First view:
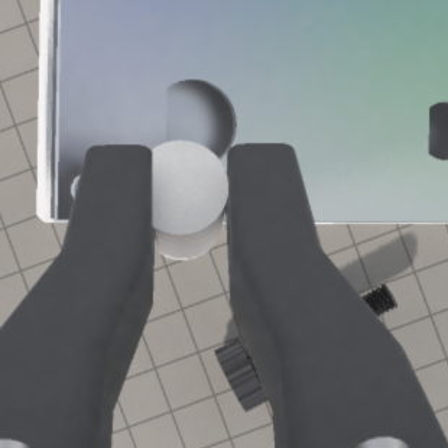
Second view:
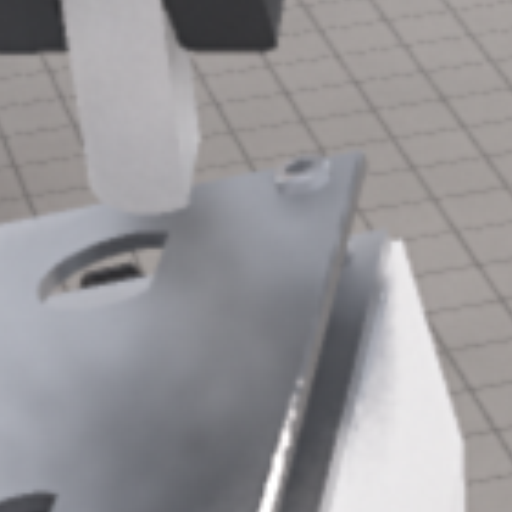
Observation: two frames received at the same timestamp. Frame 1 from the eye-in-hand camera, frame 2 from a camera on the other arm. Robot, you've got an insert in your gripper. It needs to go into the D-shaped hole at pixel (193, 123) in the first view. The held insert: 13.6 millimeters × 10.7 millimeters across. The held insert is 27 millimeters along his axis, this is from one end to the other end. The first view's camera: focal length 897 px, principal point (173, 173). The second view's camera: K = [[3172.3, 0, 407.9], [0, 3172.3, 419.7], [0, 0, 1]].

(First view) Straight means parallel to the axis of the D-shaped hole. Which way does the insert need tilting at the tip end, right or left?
Left
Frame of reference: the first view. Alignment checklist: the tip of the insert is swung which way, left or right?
right
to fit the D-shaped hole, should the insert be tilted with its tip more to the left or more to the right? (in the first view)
left
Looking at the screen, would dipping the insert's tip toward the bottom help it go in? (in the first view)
No
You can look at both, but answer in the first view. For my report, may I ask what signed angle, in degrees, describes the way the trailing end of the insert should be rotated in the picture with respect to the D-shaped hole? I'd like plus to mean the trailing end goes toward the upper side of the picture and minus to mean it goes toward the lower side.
-14°
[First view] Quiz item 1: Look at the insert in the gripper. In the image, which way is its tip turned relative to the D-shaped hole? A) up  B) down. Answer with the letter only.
B
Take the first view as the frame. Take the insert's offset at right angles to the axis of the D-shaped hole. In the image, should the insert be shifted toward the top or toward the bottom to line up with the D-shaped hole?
Toward the top
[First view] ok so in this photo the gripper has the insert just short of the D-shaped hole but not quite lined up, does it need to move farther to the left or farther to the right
farther to the right
